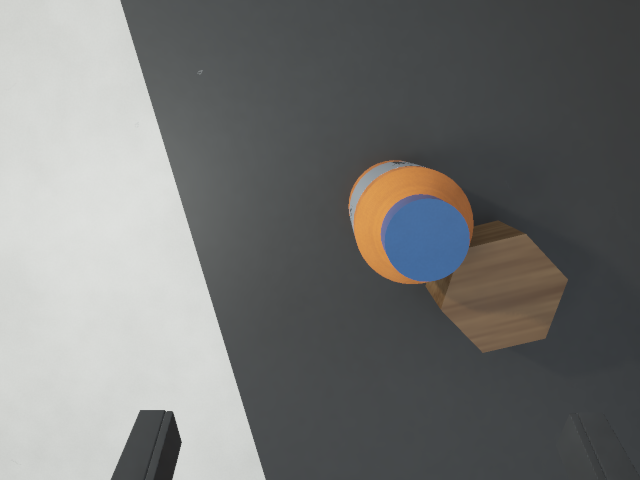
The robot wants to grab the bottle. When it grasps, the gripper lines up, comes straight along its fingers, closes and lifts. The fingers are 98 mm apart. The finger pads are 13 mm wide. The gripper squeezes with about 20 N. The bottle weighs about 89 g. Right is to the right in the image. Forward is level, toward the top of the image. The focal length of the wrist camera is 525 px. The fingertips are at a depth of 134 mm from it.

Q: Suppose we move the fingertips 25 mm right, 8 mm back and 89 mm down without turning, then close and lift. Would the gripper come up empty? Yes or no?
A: Yes

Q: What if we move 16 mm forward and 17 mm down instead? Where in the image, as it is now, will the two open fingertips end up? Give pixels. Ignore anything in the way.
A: (192, 344) and (540, 345)

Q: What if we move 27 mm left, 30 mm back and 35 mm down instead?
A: (131, 451) and (424, 454)

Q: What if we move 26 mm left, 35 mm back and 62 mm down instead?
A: (162, 421) and (416, 423)

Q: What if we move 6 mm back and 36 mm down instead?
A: (210, 384) and (511, 386)
